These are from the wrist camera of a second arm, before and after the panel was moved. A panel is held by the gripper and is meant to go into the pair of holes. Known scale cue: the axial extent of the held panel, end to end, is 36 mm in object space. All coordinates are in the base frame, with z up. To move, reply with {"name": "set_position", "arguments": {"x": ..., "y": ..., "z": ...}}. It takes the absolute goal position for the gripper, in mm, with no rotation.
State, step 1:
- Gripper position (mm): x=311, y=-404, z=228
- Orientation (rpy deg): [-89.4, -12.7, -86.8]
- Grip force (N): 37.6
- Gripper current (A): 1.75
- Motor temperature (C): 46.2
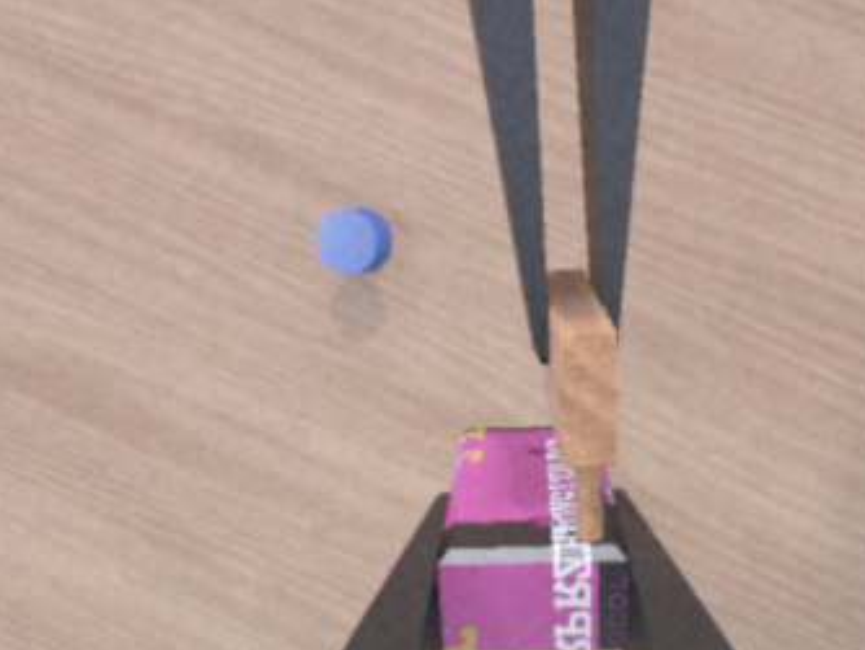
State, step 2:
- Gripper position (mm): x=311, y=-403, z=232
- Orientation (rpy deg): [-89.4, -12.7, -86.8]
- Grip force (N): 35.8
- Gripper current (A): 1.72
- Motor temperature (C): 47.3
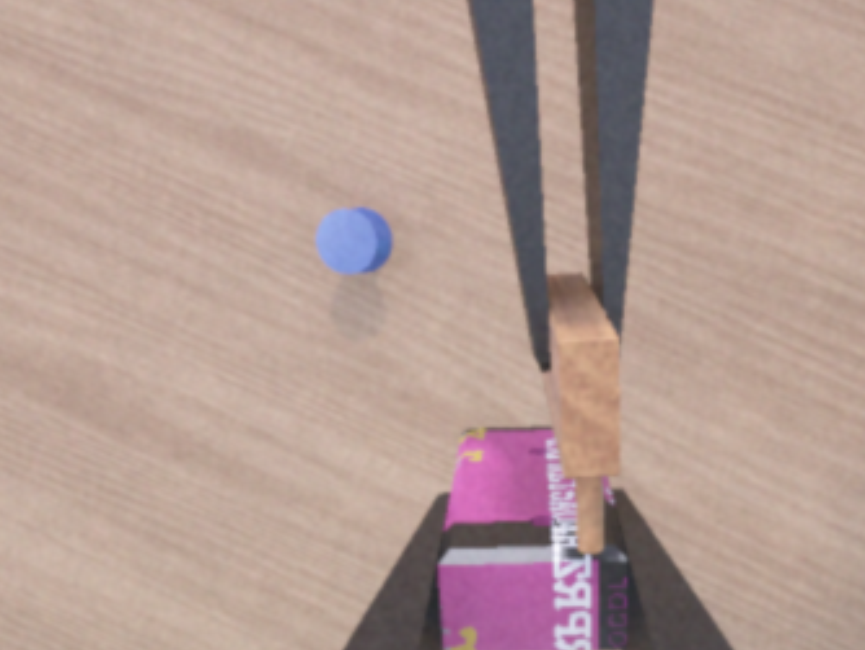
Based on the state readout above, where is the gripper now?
x=311, y=-403, z=232

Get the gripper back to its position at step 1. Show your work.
Now at x=311, y=-403, z=232
Move by x=0, y=-1, z=-4
x: 311 + 0 = 311
y: -403 - 1 = -404
z: 232 - 4 = 228
Answer: {"name": "set_position", "arguments": {"x": 311, "y": -404, "z": 228}}
